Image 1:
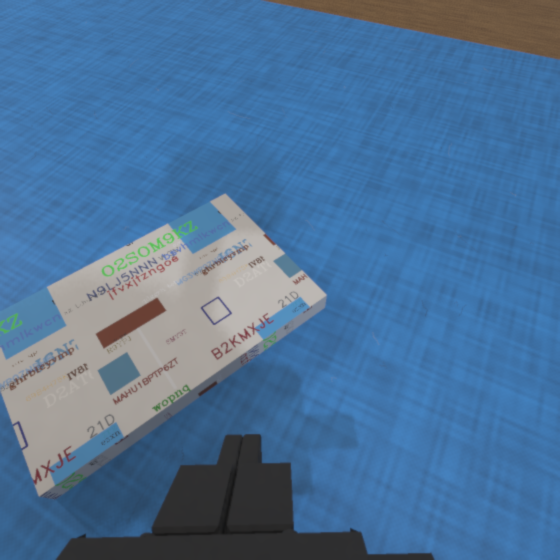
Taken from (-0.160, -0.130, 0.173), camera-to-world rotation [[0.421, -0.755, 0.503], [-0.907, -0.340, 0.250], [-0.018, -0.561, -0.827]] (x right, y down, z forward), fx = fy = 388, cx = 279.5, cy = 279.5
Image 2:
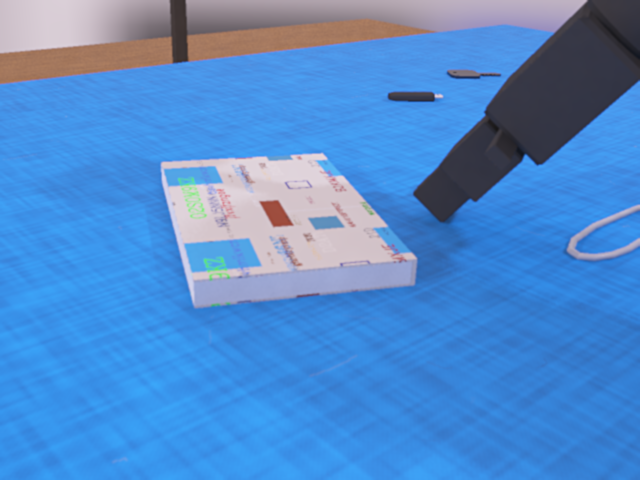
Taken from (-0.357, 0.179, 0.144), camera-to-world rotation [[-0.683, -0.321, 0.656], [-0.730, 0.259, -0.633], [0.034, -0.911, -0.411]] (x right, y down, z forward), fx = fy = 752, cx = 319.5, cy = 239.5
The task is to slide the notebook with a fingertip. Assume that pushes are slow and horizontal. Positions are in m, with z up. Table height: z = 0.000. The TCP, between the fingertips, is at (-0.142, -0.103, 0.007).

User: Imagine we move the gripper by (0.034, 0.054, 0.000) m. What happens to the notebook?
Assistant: It slides along with almost no turn.
